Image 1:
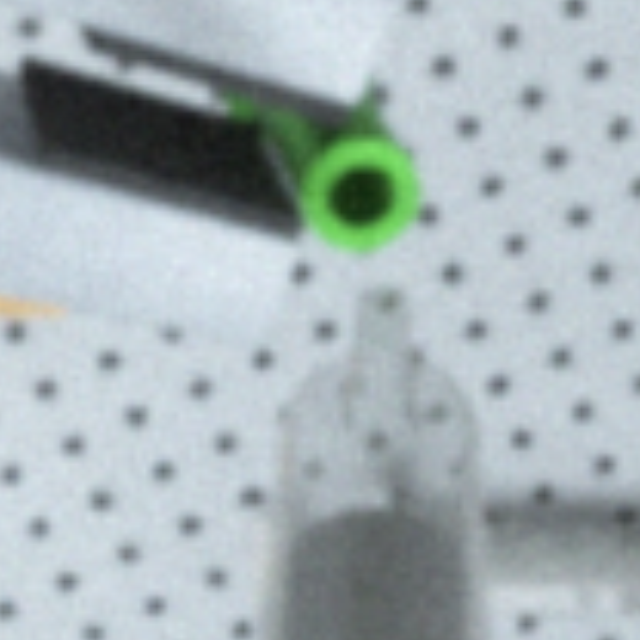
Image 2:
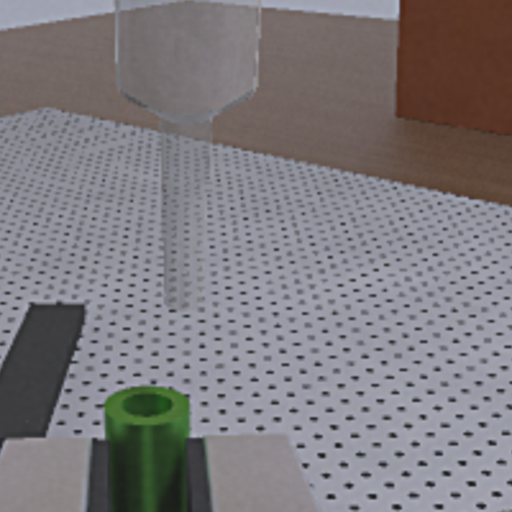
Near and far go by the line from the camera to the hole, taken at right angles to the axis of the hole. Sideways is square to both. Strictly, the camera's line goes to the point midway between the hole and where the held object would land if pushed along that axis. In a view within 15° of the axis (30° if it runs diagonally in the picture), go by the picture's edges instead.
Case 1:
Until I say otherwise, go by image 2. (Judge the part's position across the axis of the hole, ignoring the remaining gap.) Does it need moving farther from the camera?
No.
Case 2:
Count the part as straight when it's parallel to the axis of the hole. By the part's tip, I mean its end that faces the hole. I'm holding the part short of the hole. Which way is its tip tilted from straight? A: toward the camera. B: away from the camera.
B
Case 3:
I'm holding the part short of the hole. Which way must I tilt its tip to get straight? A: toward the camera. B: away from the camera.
A
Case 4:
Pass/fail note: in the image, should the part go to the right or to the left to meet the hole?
To the left
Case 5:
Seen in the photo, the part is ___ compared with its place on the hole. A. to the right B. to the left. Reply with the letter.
A
